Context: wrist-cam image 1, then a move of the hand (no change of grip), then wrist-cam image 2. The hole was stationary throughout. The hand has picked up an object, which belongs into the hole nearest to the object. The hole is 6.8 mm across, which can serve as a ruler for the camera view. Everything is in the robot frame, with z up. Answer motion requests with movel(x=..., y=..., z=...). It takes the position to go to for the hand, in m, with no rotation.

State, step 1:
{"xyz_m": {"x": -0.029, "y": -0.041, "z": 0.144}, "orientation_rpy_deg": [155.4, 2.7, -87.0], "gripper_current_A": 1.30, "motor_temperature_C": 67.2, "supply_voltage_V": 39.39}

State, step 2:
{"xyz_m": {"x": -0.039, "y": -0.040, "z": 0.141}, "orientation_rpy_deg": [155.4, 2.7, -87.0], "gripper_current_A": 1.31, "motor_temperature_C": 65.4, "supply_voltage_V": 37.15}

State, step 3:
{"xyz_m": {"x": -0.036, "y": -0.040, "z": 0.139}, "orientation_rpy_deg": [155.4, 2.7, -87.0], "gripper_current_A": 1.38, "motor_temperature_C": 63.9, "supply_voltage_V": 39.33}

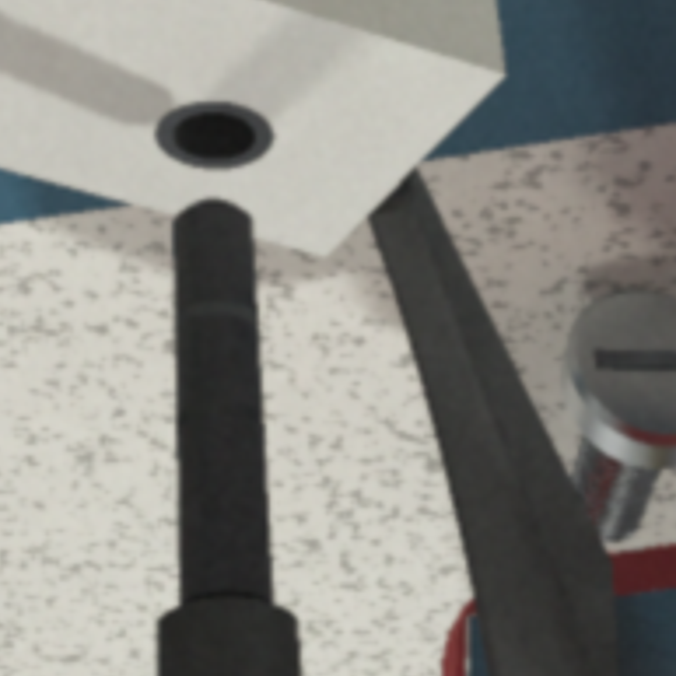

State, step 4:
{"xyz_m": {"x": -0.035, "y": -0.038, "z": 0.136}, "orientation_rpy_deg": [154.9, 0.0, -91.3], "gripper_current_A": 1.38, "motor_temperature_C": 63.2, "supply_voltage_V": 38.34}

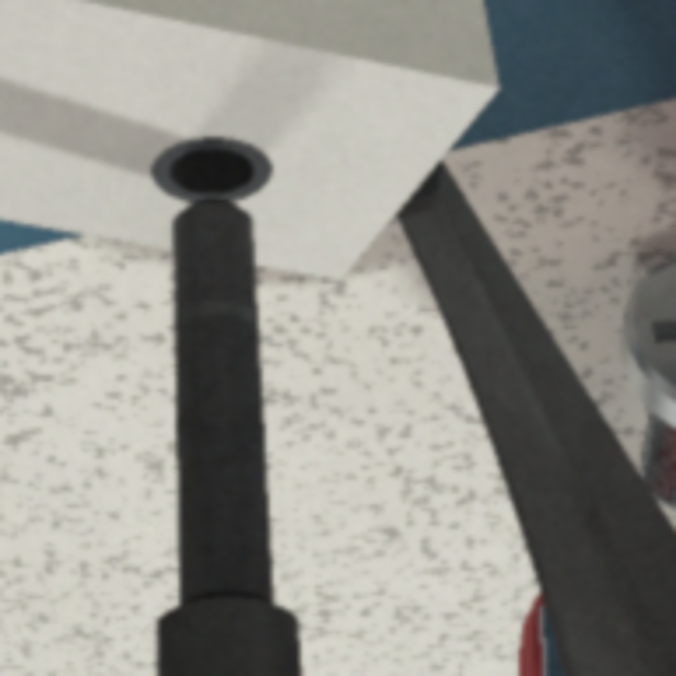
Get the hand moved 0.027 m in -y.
movel(x=-0.035, y=-0.065, z=0.136)

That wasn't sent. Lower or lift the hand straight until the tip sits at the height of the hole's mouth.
movel(x=-0.035, y=-0.038, z=0.132)

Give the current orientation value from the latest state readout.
[154.9, 0.0, -91.3]
